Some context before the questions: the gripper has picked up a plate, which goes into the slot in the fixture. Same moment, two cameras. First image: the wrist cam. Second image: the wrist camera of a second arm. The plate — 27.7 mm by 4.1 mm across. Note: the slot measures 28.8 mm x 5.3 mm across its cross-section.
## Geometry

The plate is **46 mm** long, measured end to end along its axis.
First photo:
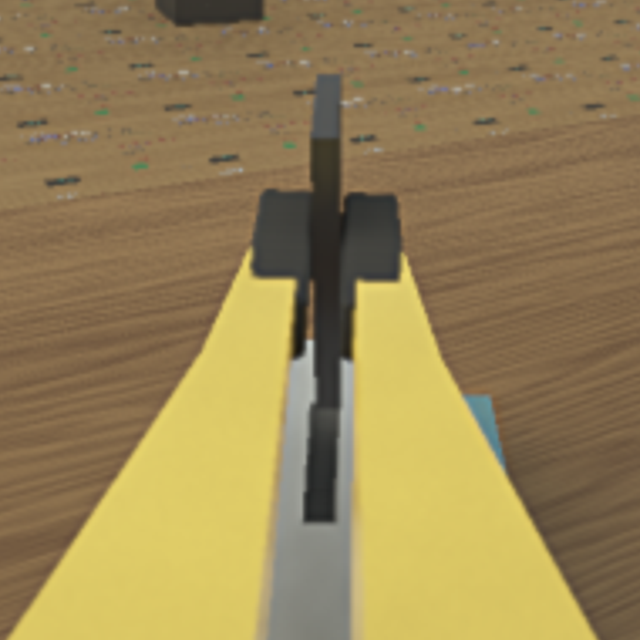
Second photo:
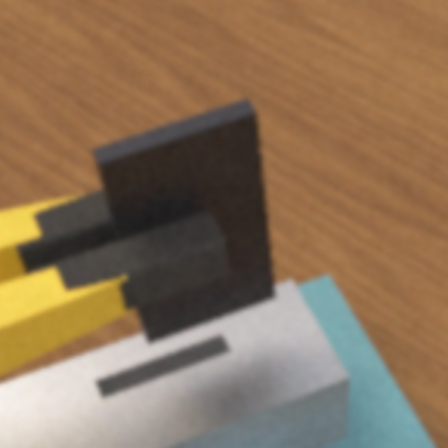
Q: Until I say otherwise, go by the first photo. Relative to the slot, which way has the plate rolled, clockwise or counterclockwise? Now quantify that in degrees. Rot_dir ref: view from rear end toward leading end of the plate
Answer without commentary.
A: 0°

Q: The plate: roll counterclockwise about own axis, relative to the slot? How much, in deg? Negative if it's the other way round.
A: 0

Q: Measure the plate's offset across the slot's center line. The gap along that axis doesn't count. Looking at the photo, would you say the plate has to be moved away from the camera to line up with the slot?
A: No

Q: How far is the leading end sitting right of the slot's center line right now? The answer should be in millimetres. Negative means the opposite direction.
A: 0.4

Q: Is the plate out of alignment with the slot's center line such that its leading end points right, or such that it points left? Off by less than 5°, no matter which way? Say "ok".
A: ok

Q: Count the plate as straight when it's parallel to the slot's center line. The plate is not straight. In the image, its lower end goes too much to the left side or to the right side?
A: right
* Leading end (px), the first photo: [329, 358]
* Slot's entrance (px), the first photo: [322, 458]
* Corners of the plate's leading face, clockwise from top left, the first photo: [319, 313], [342, 313], [341, 409], [314, 410]
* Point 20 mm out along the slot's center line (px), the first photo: [327, 352]
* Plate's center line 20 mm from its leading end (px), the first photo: [328, 252]
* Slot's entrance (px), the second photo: [163, 365]
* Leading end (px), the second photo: [209, 315]
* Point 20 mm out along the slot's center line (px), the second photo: [148, 304]
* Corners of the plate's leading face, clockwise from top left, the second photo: [141, 331], [268, 285], [276, 298], [148, 345]
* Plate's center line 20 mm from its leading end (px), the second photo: [196, 243]
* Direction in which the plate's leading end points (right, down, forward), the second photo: [0.05, 0.53, 0.84]
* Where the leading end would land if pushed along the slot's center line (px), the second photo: [215, 348]
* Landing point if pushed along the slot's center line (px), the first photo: [327, 413]

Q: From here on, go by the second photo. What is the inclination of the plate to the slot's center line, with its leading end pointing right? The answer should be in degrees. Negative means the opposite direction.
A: 1
